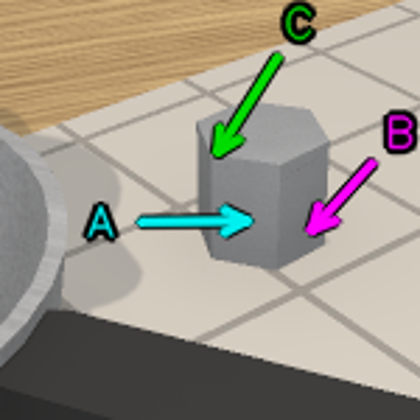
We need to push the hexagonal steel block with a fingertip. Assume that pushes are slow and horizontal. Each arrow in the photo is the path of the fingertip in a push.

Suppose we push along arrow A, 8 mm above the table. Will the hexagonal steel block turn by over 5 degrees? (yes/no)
yes

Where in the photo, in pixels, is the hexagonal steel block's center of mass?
(260, 183)
